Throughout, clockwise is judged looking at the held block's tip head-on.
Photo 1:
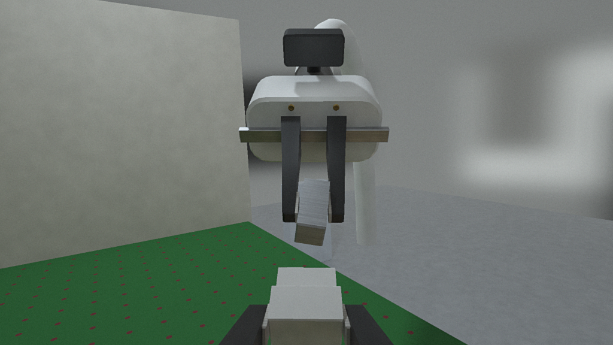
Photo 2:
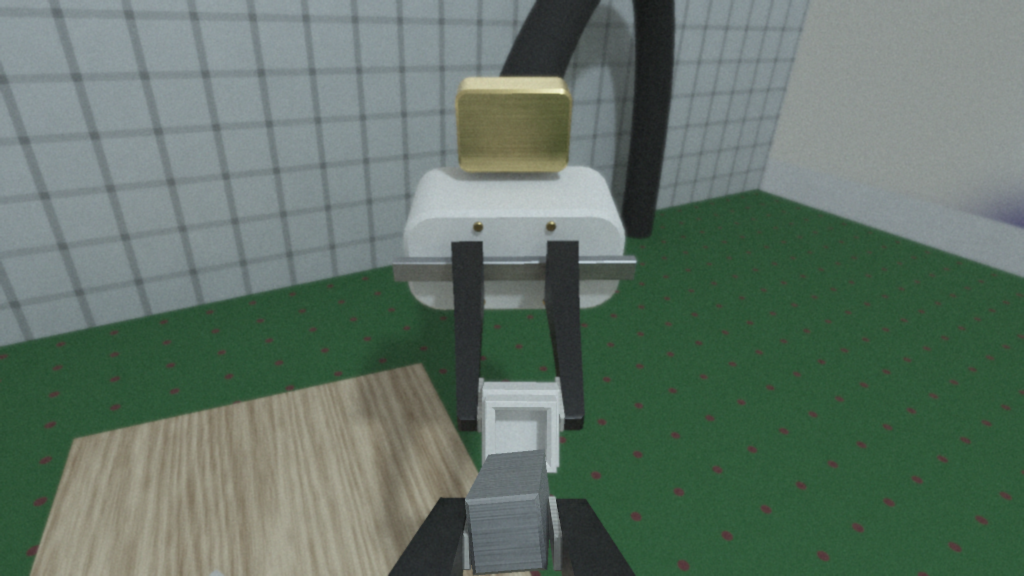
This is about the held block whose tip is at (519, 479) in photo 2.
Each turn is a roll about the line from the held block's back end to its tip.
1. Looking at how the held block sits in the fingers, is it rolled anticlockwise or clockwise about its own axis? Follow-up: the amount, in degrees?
7.1° clockwise
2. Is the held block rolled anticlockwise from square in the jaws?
No
